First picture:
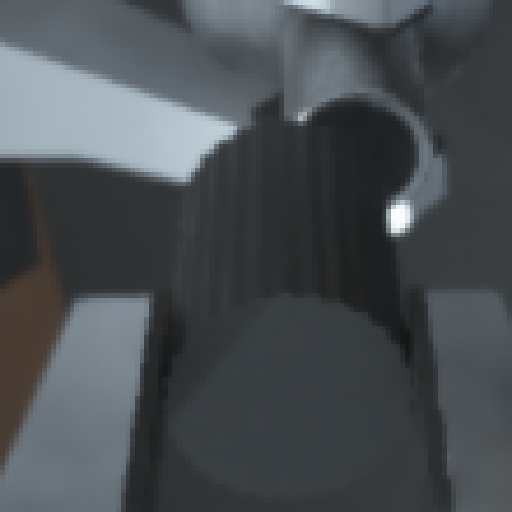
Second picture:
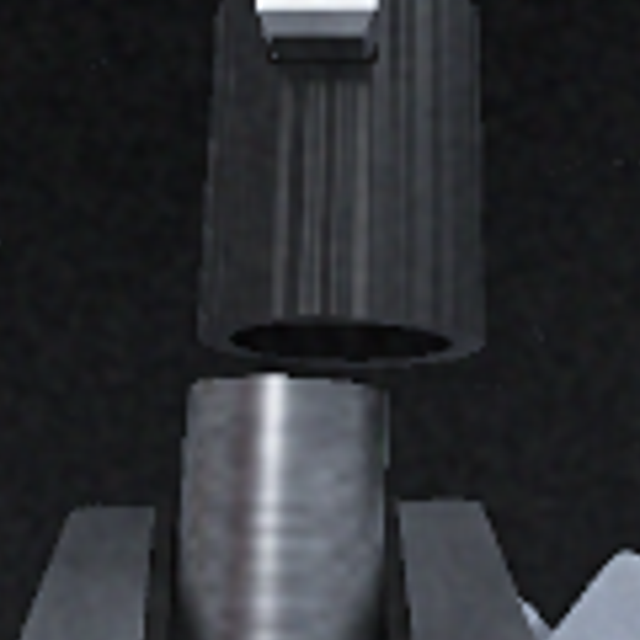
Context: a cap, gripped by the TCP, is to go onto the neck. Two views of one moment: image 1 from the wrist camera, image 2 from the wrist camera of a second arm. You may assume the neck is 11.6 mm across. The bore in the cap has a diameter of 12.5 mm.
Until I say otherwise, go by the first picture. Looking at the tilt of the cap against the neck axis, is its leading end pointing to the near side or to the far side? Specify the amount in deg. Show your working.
If it were straight, the cap would be seen about 36° from end-on
It's seen about 36° from end-on
Its rear end leans 36 - 36 = 0°
So: 0°
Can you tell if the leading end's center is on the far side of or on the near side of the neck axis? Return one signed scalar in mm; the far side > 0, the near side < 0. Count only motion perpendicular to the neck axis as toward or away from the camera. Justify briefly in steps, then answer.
The first picture: leading end at [286, 209], neck at [359, 156]
The second picture: leading end at [340, 342], neck at [287, 388]
Let g be the gap along the axis, d the offset away from the first picture's camera, and s the offset to the right in the first picture
s ≈ -5.9 mm
In the first picture it looks 3.4 mm out along the axis: 0.57 g + 0.82 d + 0.04 s = 3.4
In the second picture it looks 2.5 mm out along the axis: 0.99 g + 0.01 d - 0.14 s = 2.5
Solving: g = 1.7 mm, d = 3.3 mm
So: 3.3
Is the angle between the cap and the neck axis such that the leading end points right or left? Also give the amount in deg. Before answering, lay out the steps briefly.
Leading end at [286, 209]
10 mm back along its center line: [287, 298]
If it were straight, that would be at [286, 298]
The difference has a component of 0.9 px right
At about 14.15 px/mm, that's 0.9 / 14.15 = 0.1 mm
Its rear end leans asin(0.1 / 10) = 1° that way, so its leading end points left
So: 1° left
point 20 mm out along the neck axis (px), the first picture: [375, 340]
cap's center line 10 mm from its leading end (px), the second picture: [344, 166]
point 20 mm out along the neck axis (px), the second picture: [299, 61]
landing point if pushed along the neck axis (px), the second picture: [339, 373]
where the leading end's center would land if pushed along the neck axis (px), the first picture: [285, 195]
